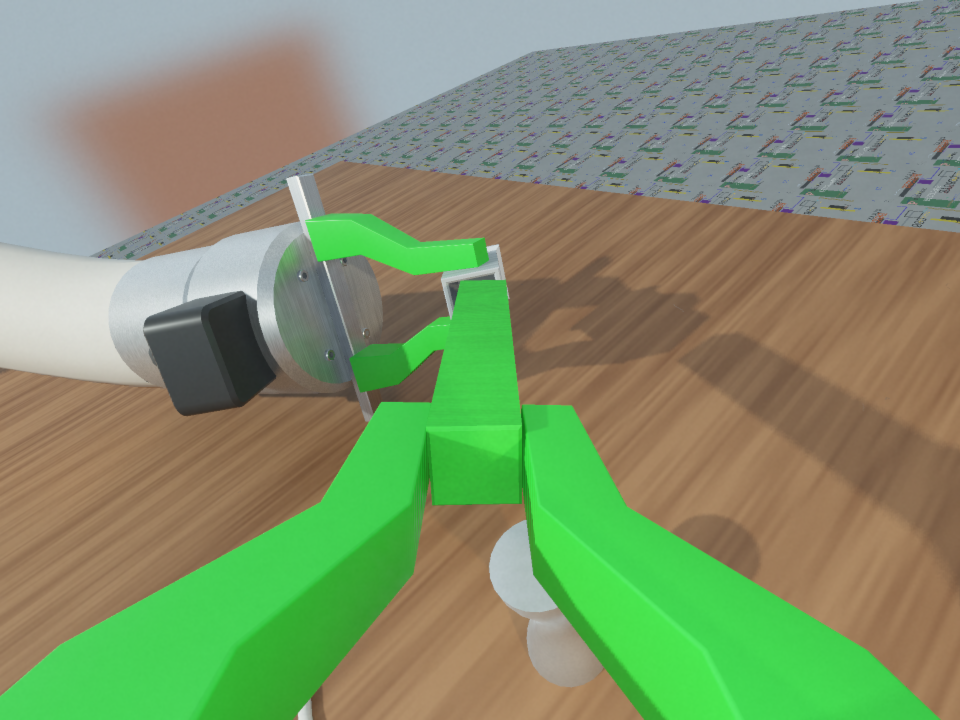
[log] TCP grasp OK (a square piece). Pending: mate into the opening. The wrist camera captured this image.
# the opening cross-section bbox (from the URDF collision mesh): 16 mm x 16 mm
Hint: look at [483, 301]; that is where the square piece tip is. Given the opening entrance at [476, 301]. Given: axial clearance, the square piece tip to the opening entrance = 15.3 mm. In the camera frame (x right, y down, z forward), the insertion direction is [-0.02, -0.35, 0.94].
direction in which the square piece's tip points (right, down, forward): [0.00, -0.38, 0.93]
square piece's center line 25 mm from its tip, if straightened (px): [484, 324]
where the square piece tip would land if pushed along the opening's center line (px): [483, 290]

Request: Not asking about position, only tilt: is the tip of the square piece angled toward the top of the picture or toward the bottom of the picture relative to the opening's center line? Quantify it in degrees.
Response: 2 deg up
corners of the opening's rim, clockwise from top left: [448, 283], [494, 274], [503, 318], [458, 328]

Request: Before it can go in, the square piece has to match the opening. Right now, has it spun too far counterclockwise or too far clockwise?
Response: clockwise

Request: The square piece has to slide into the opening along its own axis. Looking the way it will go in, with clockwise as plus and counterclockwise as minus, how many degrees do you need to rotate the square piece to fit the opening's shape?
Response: -10°

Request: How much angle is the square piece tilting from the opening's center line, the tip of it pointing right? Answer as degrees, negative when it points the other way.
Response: 1

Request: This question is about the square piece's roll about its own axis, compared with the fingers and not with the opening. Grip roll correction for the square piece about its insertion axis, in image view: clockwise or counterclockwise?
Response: clockwise

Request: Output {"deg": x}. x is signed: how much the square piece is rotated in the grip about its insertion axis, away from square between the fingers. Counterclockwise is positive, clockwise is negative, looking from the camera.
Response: {"deg": 3}

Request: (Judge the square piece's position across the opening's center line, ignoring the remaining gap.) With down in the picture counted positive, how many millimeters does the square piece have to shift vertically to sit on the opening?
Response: 3.8 mm

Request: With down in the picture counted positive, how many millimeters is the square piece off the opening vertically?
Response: -3.8 mm
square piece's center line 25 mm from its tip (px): [482, 327]
